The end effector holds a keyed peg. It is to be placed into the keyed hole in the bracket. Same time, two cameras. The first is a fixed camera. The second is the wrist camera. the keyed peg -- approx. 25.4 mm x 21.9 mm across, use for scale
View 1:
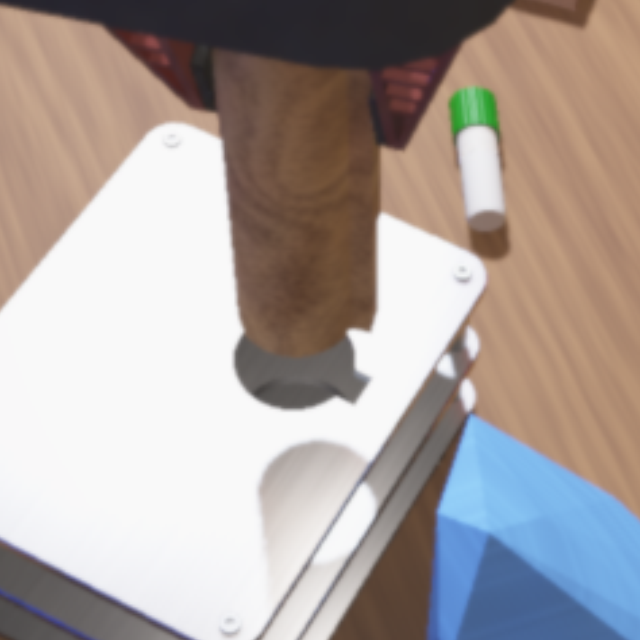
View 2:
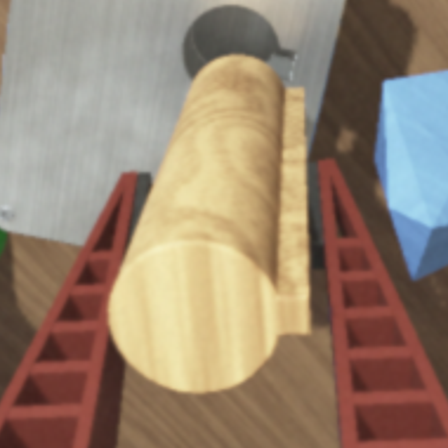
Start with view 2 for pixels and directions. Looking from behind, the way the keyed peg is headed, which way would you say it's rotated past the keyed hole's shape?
Counterclockwise.
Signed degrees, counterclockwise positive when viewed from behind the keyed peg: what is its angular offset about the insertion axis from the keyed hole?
+16
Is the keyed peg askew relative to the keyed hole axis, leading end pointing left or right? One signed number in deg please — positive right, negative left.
1
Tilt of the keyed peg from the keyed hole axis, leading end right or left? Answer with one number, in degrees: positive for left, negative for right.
-1
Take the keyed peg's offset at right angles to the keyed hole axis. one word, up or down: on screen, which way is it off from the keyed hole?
down
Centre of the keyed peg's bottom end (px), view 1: [297, 307]
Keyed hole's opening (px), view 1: [294, 358]
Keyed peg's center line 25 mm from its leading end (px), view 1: [293, 224]
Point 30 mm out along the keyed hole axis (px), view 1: [292, 267]
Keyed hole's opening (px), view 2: [231, 53]
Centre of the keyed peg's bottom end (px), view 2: [238, 103]
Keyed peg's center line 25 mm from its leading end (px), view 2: [230, 140]
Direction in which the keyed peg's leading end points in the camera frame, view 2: [0.07, -0.35, 0.94]
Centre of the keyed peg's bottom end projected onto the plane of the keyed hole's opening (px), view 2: [242, 74]
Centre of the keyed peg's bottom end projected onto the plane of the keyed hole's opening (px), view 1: [298, 383]
